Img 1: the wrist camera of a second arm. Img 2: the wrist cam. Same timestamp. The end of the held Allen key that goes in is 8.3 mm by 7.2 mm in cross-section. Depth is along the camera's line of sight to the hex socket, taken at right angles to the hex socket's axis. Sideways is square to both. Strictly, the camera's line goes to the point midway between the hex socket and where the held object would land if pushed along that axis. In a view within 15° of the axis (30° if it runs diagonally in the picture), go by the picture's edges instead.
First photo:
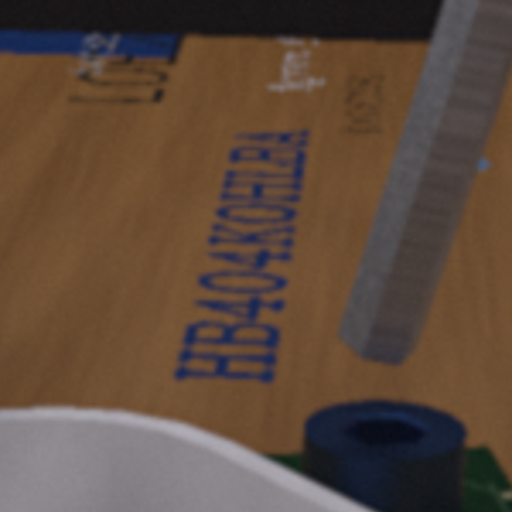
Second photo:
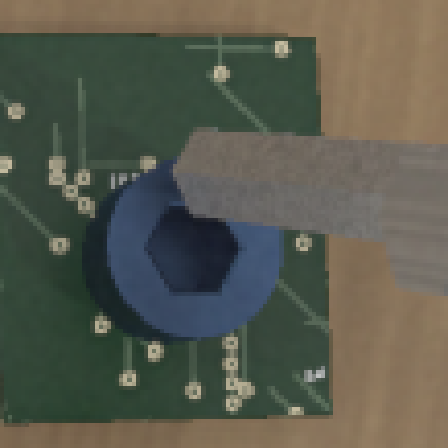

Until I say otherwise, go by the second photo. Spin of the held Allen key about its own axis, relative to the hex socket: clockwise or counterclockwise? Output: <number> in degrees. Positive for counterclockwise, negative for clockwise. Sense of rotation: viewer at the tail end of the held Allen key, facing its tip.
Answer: -1
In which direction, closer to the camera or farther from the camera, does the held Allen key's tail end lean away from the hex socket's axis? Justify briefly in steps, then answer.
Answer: Tip at (211, 172)
30 mm back along its center line: (409, 192)
If it were straight, that would be at (326, 114)
The difference has a component of 51.4 px farther from the camera
At about 12.96 px/mm, that's 51.4 / 12.96 = 4.0 mm
Its tail end leans asin(4.0 / 30) = 8° that way, so its tip points closer to the camera
=> farther
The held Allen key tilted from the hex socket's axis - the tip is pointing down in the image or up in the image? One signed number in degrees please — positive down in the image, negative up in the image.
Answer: -14
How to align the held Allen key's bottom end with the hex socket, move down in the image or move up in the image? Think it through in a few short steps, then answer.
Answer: Tip at (211, 172), hex socket at (195, 247)
Gap along the axis ≈ 6.6 mm
Pushed straight in, it lands at (192, 182)
Its miss has a component of 60.6 px up in the image
Scale that way ≈ 11.33 px/mm
Offset = 60.6 / 11.33 = 5.3 mm
=> down
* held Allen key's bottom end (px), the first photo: (375, 346)
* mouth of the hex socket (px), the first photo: (385, 428)
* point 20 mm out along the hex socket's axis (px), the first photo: (393, 234)
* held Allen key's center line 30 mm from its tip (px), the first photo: (465, 74)
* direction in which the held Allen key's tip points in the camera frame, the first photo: [-0.25, 0.83, 0.49]
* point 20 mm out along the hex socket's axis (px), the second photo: (262, 221)
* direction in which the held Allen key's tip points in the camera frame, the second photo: [-0.29, -0.09, 0.95]
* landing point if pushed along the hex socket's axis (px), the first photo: (372, 408)
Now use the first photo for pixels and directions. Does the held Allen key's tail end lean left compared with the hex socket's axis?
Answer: no
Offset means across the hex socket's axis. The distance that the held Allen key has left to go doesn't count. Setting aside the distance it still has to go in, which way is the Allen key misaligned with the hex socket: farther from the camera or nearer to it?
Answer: Farther
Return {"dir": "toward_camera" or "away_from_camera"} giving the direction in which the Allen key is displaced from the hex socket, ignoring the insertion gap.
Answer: {"dir": "away_from_camera"}
